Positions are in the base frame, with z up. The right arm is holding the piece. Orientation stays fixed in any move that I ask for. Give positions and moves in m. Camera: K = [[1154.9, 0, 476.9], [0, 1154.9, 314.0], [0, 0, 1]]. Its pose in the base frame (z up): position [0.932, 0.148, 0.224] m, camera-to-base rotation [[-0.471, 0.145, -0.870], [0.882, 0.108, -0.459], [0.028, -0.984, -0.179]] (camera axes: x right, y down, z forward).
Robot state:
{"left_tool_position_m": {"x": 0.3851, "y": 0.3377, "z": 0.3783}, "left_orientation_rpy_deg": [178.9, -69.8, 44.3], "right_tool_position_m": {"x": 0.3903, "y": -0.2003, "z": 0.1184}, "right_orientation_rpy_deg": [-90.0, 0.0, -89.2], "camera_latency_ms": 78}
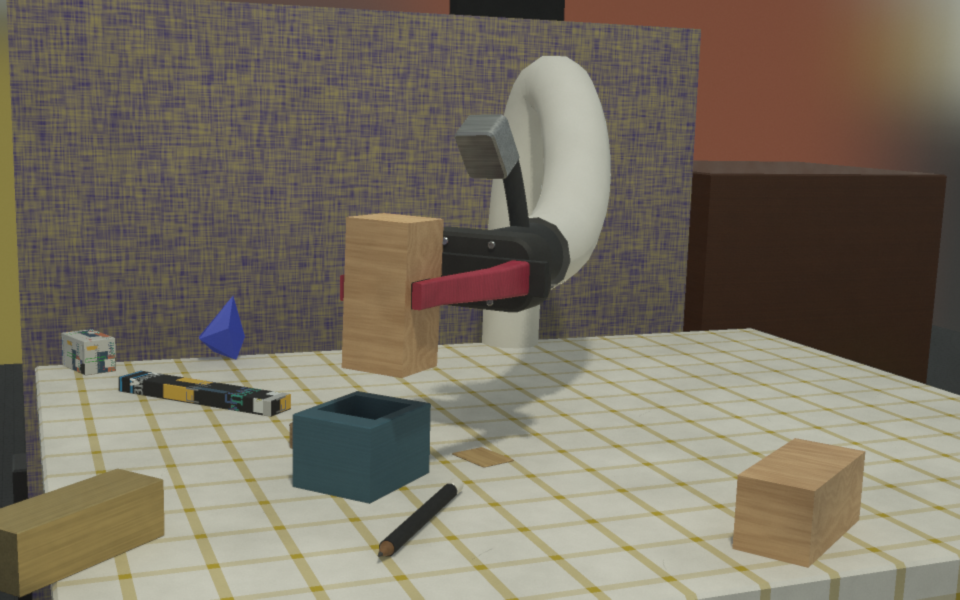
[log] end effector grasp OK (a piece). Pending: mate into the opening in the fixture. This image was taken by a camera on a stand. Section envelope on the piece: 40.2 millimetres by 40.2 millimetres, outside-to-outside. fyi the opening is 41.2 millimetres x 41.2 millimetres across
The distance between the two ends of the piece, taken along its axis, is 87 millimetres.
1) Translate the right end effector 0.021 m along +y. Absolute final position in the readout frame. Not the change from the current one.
{"x": 0.3903, "y": -0.1793, "z": 0.1184}
